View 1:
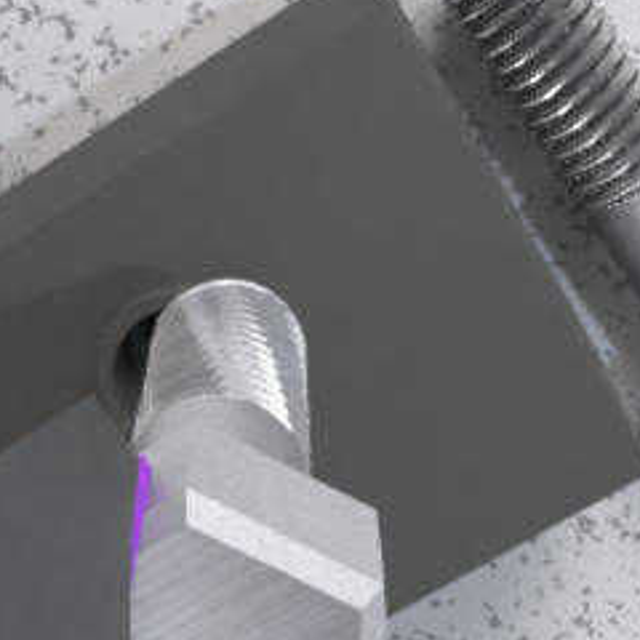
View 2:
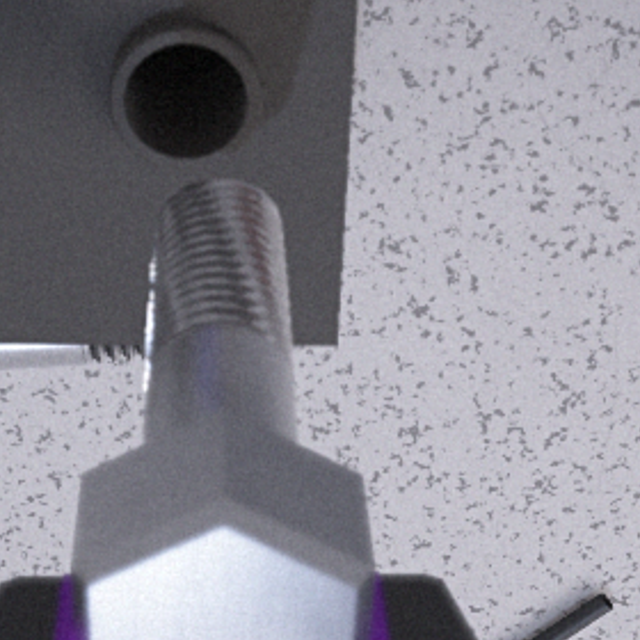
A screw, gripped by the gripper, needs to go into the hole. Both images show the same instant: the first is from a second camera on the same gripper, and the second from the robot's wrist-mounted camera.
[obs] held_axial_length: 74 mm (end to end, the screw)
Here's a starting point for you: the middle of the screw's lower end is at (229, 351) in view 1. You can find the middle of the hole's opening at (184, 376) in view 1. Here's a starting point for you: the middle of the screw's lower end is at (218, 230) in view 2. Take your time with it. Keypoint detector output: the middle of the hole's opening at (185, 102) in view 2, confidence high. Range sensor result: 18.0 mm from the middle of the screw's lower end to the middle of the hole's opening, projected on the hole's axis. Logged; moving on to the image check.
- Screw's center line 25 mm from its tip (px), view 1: (221, 438)
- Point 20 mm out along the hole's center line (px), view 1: (174, 438)
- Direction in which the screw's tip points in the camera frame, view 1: [0.01, -0.45, 0.89]
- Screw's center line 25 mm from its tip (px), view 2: (219, 336)
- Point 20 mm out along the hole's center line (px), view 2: (183, 168)
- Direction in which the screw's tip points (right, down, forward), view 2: [0.00, -0.54, 0.84]
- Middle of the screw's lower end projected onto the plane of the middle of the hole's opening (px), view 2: (218, 167)
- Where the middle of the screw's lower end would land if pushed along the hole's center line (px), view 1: (234, 301)

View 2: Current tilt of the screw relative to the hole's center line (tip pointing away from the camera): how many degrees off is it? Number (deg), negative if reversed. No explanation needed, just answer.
0.0

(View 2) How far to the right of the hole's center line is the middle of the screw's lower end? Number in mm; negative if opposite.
4.4

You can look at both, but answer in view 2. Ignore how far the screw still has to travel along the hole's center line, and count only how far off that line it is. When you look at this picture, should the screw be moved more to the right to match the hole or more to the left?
left

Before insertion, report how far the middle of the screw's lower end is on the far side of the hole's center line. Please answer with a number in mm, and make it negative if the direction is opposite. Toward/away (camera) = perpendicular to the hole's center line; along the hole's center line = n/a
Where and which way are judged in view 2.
9.3

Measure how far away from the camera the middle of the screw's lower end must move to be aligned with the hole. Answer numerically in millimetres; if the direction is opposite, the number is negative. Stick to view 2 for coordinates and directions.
-9.3
